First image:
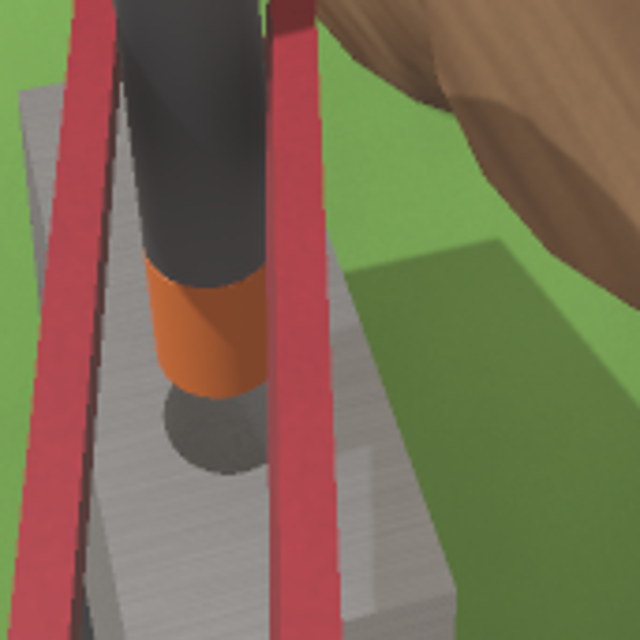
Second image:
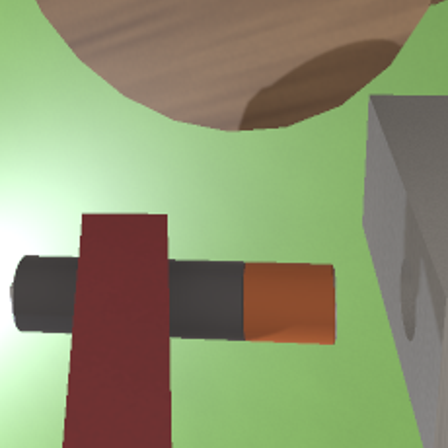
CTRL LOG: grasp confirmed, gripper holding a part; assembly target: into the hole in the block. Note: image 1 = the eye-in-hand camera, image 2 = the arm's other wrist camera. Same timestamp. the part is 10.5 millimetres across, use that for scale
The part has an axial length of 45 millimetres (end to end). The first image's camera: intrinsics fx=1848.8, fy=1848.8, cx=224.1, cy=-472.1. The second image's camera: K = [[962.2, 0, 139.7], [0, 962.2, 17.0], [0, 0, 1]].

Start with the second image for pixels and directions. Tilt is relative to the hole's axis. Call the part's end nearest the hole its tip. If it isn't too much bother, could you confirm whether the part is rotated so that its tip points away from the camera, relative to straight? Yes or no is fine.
No
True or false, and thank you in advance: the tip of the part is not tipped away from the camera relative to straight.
True
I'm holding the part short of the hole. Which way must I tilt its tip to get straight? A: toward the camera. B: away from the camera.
B
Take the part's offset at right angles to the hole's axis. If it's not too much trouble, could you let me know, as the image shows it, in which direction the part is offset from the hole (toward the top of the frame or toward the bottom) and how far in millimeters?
Toward the bottom of the frame, 0.9 mm
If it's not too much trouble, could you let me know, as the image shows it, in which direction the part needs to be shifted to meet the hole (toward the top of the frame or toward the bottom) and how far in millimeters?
Toward the top of the frame, 0.9 mm
